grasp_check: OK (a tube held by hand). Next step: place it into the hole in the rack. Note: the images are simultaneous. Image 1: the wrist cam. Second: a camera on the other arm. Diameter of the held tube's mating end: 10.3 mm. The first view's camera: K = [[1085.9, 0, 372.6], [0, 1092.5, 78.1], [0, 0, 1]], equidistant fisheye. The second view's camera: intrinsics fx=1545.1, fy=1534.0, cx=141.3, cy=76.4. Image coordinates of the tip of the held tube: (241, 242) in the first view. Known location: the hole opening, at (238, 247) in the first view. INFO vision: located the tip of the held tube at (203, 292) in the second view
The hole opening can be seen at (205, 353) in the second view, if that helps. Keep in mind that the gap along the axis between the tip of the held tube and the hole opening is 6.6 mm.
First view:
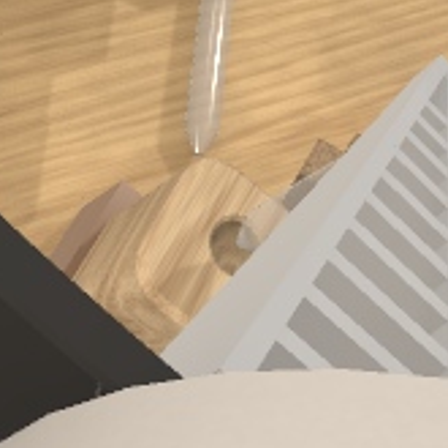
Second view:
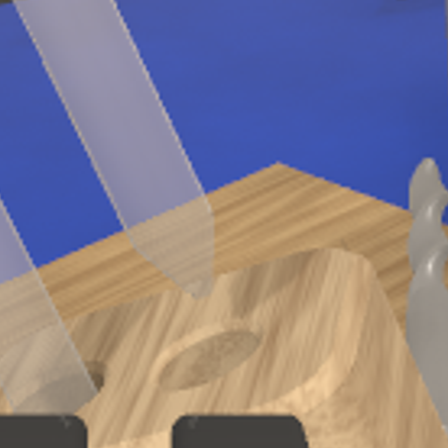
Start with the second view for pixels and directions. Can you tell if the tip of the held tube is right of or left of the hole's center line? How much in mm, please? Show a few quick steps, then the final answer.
Tip at (203, 292), hole at (205, 353)
Gap along the axis ≈ 6.6 mm
Pushed straight in, it lands at (225, 338)
Its miss has a component of 24.3 px right
Scale that way ≈ 8.25 px/mm
Offset = 24.3 / 8.25 = 2.9 mm
Final answer: Right, 2.9 mm
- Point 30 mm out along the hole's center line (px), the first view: (312, 209)
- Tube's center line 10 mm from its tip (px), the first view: (265, 229)
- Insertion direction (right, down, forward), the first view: [-0.60, 0.37, 0.71]
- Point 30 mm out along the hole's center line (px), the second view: (102, 139)
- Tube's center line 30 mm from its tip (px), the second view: (100, 77)
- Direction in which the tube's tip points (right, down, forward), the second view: [0.41, 0.87, 0.27]
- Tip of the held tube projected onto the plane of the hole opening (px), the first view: (226, 250)
